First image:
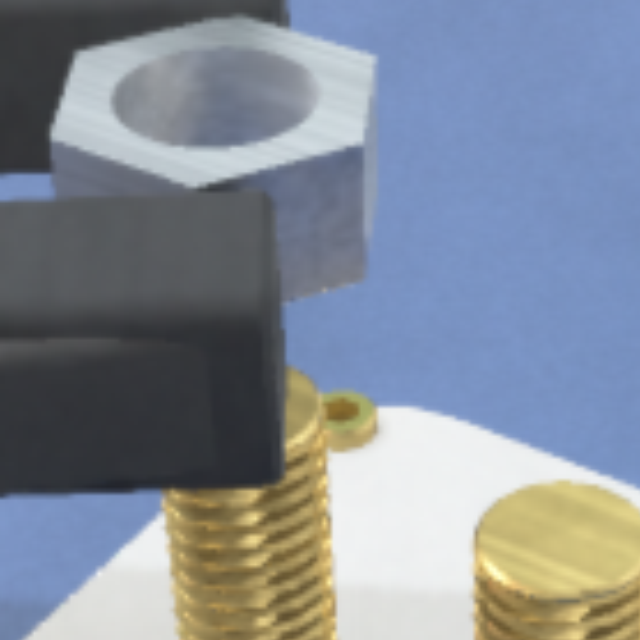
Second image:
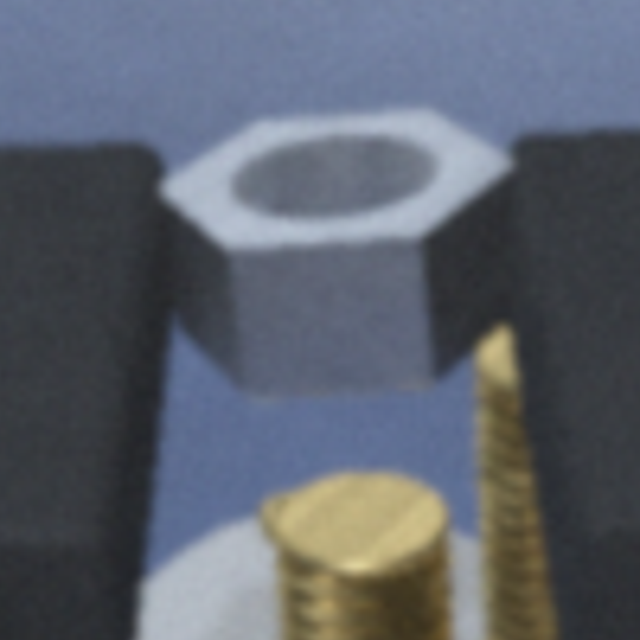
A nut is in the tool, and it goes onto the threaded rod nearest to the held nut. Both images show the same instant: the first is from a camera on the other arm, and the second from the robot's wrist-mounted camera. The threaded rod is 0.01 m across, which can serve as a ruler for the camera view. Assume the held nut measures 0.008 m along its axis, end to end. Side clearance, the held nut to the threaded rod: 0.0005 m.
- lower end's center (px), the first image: (224, 234)
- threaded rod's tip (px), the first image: (238, 404)
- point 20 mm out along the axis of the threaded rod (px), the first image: (213, 105)
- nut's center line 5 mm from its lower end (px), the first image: (219, 154)
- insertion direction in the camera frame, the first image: [0.04, 0.75, 0.66]
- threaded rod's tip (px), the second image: (361, 517)
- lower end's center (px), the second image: (351, 323)
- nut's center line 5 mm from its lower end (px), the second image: (341, 237)
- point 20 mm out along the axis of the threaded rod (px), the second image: (344, 180)
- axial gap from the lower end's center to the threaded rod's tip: 11.8 mm
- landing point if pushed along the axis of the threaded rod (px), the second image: (361, 517)
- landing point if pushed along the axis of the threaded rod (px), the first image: (238, 404)

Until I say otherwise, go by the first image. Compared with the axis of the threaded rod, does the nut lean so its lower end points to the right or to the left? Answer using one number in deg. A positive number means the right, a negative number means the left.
-1

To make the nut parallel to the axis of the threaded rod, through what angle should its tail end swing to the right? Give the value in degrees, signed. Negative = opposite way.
-1

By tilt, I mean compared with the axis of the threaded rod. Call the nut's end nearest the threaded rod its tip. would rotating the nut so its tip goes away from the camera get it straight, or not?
yes

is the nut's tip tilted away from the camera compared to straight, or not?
no
